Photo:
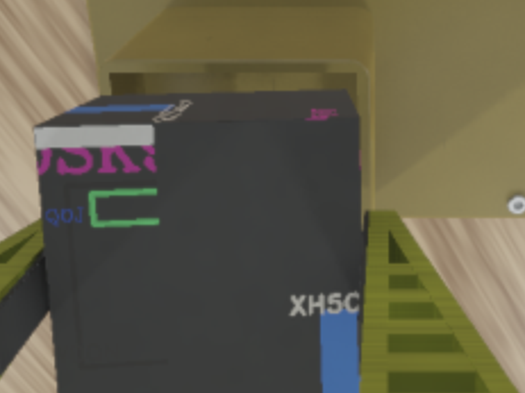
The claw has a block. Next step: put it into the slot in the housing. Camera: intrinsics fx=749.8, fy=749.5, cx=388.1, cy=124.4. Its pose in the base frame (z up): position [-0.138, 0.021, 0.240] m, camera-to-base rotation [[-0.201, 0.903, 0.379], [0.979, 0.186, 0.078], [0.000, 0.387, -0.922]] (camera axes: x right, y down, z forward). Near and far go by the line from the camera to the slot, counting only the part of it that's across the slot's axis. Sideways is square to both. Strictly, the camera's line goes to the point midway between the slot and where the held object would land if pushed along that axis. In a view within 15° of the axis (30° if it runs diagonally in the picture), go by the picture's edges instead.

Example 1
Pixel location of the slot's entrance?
(242, 183)

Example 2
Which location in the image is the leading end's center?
(231, 208)

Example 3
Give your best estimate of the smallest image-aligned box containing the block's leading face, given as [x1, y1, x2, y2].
[101, 88, 350, 326]

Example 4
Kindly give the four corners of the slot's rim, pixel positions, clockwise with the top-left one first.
(108, 72), (356, 72), (360, 281), (140, 281)

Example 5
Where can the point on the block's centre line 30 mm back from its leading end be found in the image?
(213, 261)

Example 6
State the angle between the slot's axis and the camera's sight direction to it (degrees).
29.2°

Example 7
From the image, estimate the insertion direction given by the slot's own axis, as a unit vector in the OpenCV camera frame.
[0.00, -0.39, 0.92]

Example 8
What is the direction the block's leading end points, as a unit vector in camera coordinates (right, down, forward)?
[-0.11, -0.16, 0.98]

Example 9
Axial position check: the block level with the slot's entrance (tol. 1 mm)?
no

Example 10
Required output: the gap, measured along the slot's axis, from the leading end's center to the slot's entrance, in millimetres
14 mm

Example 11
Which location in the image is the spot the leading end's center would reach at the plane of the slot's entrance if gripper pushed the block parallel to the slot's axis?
(244, 175)

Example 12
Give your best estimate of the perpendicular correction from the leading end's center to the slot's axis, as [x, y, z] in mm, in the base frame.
[2.1, -0.2, 0.0]

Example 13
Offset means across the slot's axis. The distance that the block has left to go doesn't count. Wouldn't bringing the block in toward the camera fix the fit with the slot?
No

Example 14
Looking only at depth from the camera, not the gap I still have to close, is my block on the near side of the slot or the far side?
It's on the near side.

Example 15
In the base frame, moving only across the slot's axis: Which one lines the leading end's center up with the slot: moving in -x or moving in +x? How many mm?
+x, 2 mm

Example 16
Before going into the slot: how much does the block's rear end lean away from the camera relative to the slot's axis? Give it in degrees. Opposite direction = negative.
-15.0

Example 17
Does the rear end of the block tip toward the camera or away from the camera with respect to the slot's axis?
toward

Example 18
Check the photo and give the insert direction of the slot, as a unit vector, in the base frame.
[0.00, 0.00, -1.00]
